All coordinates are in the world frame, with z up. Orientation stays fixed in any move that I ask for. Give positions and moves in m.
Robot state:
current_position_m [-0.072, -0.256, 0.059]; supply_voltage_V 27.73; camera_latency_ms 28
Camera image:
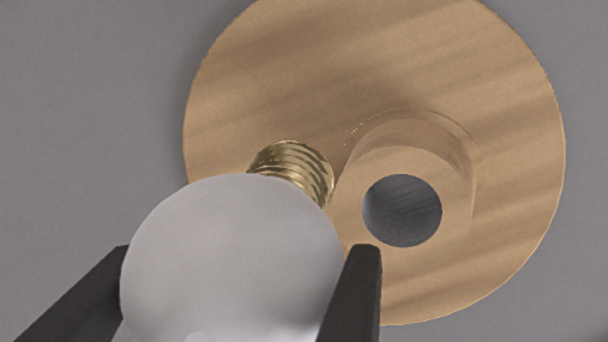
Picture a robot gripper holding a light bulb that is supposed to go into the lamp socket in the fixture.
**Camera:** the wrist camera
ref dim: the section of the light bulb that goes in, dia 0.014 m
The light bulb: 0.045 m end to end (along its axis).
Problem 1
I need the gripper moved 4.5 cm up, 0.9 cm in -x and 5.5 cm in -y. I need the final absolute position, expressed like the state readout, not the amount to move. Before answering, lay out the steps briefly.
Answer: Now at [-0.072, -0.256, 0.059]
Move by [-0.009, -0.055, 0.045]
x: -0.072 - 0.009 = -0.081
y: -0.256 - 0.055 = -0.311
z: 0.059 + 0.045 = 0.104
Final answer: [-0.081, -0.311, 0.104]
